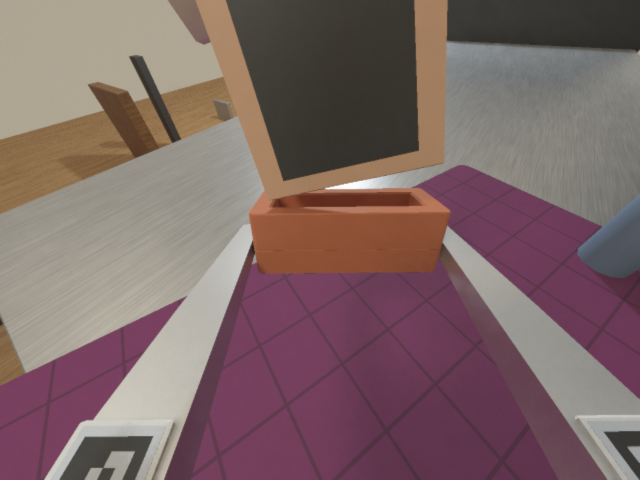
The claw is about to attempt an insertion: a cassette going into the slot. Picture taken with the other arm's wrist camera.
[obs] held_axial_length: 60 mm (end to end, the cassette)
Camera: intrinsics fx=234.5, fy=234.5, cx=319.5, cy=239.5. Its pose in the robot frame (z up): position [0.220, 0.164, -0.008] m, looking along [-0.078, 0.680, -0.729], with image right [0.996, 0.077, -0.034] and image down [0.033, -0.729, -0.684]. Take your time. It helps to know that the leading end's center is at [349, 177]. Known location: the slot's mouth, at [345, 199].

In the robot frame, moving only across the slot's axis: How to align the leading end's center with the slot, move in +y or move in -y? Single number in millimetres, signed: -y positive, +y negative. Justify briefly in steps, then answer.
Move right ≈ -0.9 mm, along [1.00, -0.03, 0.01]
Move away from the camera ≈ 9.4 mm, along [0.03, 0.95, -0.31]
y: -0.9 × -0.03 + 9.4 × 0.95 = 9.0 mm
So: -9.0

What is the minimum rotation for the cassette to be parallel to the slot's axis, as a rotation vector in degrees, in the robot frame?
[-2, 12, -4]

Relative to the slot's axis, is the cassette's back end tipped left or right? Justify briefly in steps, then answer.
Leading end at [349, 177]
30 mm back along its center line: [329, 64]
If it were straight, that would be at [355, 60]
The difference has a component of 26.0 px left
At about 3.89 px/mm, that's 26.0 / 3.89 = 6.7 mm
Its back end leans asin(6.7 / 30) = 13° that way, so its leading end points right
So: Left

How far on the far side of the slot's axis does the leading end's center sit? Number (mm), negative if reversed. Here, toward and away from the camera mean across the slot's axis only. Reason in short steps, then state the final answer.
Leading end at [349, 177], slot at [345, 199]
Gap along the axis ≈ 10.4 mm
Pushed straight in, it lands at [348, 208]
Its miss has a component of 9.0 px toward the camera
Scale that way ≈ 0.96 px/mm
Offset = 9.0 / 0.96 = 9.4 mm
So: -9.4

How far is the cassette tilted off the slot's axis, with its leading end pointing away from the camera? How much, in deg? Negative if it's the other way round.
2

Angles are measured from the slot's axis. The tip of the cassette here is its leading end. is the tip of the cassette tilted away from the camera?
yes

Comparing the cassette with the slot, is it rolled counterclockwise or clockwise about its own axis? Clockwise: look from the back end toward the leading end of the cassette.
Clockwise

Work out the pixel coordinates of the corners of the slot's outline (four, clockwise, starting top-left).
[277, 193], [410, 192], [425, 205], [270, 206]

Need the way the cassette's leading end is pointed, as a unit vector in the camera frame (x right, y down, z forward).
[0.23, 0.85, 0.48]

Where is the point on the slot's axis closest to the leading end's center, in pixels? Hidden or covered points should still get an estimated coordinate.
[347, 170]
